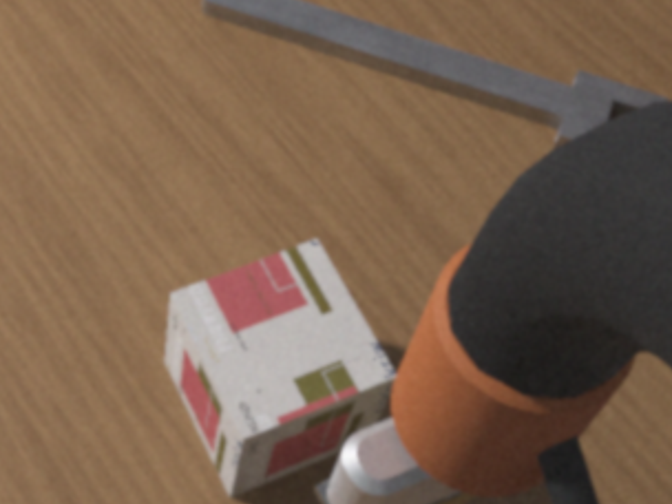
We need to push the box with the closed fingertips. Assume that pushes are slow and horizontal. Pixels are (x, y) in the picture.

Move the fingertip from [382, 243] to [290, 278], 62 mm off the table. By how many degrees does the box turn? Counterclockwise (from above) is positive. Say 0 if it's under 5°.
16
